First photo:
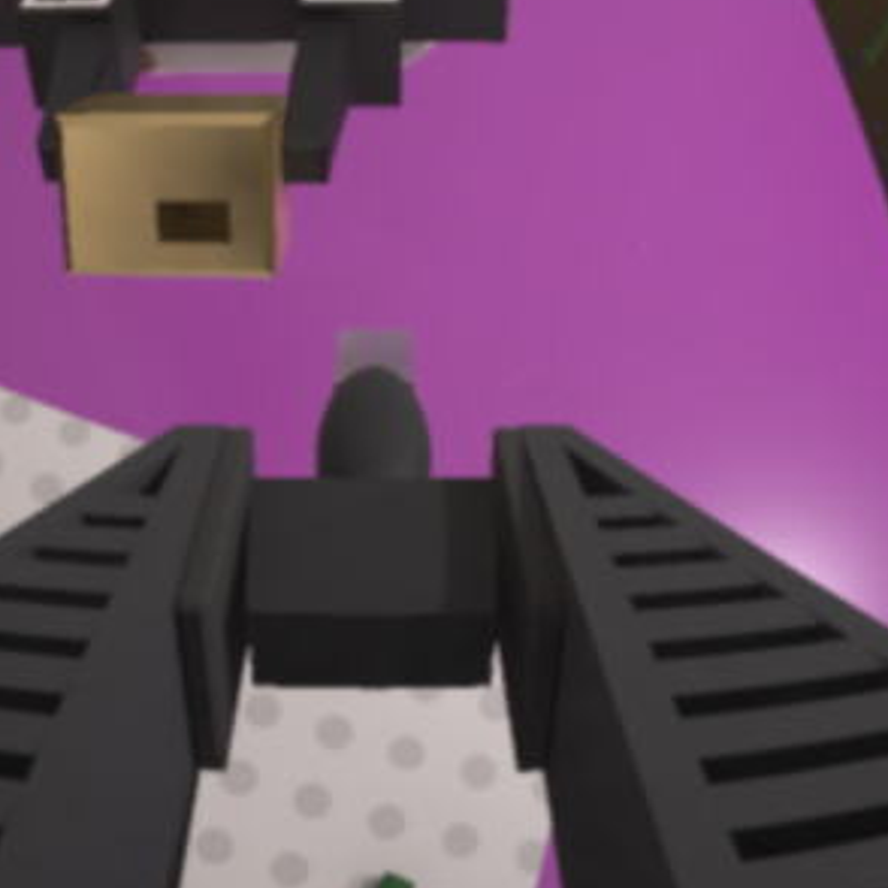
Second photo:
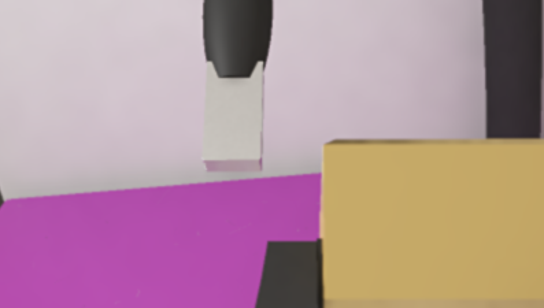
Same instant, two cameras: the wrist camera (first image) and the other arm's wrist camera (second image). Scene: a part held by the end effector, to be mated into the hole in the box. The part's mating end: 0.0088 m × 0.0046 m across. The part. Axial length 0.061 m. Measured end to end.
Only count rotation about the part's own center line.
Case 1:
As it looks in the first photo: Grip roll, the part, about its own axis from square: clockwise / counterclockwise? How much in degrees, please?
0°
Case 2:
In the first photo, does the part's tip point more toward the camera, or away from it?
away
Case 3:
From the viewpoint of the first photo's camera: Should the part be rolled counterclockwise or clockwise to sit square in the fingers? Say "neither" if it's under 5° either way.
neither
